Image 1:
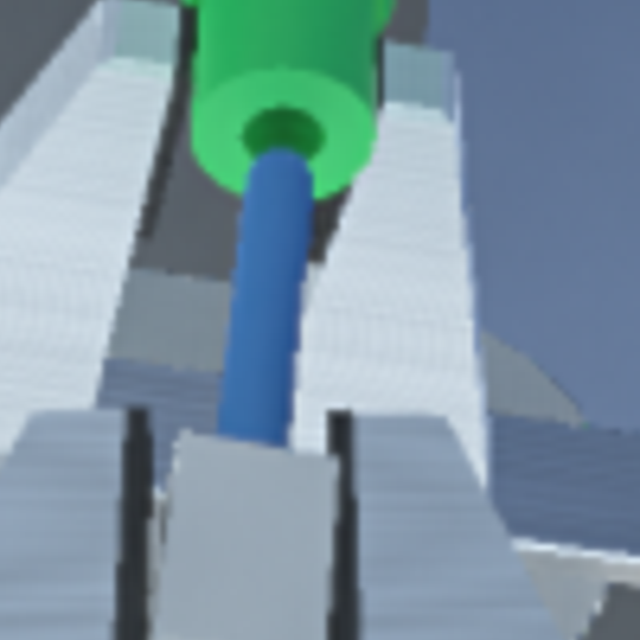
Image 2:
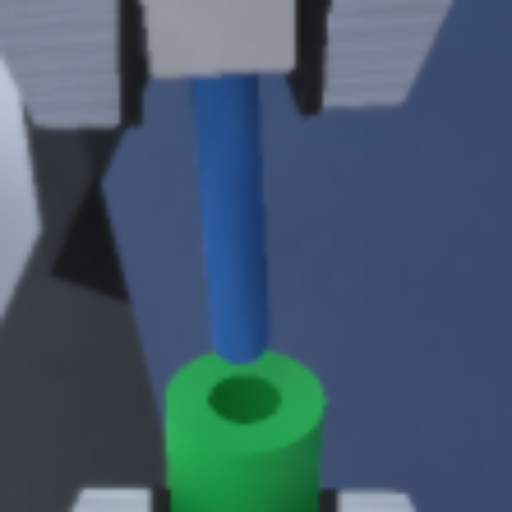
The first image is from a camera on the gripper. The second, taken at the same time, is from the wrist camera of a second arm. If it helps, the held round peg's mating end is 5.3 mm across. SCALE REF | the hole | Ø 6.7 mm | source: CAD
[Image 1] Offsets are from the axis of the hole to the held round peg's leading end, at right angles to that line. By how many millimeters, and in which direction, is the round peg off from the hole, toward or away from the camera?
1 mm toward the camera
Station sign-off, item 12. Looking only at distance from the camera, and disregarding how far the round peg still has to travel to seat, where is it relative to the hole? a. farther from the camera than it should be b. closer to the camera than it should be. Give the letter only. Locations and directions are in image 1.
b
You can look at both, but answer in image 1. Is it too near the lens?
Yes
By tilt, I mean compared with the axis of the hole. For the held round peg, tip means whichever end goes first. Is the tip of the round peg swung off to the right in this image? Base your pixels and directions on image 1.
Yes.
